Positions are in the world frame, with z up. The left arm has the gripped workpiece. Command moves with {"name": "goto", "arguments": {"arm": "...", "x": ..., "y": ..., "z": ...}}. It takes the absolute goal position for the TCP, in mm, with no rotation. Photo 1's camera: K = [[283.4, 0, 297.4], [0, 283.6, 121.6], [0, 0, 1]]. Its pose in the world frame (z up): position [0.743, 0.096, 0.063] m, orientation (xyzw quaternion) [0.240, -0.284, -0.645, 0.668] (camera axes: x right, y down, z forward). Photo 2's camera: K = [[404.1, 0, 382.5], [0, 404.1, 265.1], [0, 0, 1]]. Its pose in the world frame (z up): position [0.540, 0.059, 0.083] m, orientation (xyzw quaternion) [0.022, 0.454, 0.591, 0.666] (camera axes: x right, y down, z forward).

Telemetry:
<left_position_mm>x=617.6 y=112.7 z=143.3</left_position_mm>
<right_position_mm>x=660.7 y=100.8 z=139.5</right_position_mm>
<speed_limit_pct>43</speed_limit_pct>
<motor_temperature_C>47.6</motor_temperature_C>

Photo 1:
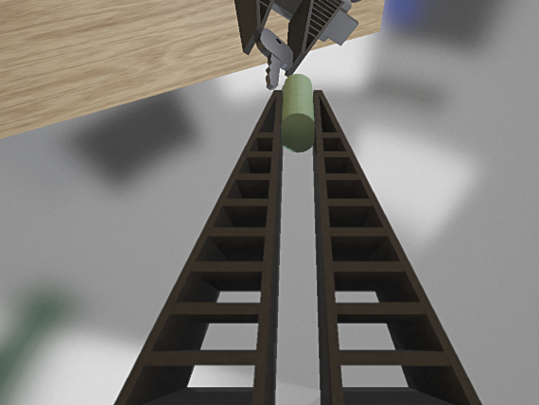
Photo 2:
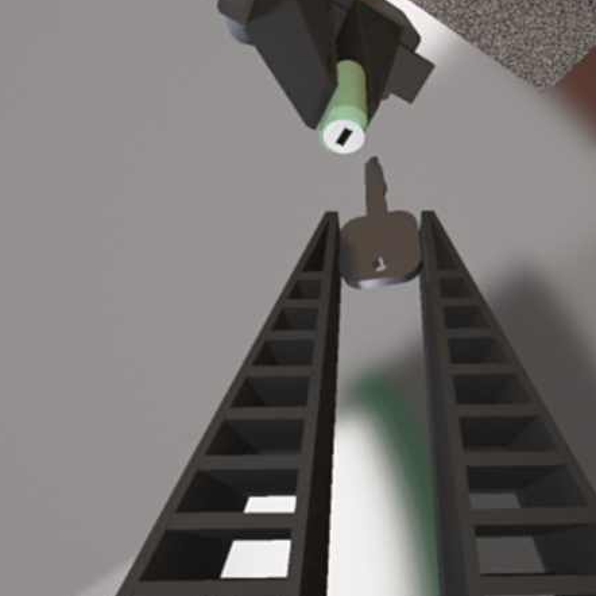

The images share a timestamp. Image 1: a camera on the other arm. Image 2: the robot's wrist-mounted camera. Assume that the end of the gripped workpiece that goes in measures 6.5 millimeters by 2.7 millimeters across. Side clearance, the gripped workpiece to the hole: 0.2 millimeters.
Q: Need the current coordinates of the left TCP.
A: x=617.6 y=112.7 z=143.3
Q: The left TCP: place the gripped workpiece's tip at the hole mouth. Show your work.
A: Now at x=617.6 y=112.7 z=143.3
Move by x=3.8 y=-11.3 z=0.1
x: 617.6 + 3.8 = 621.4
y: 112.7 - 11.3 = 101.4
z: 143.3 + 0.1 = 143.4
Answer: {"name": "goto", "arguments": {"arm": "left", "x": 621.4, "y": 101.4, "z": 143.4}}
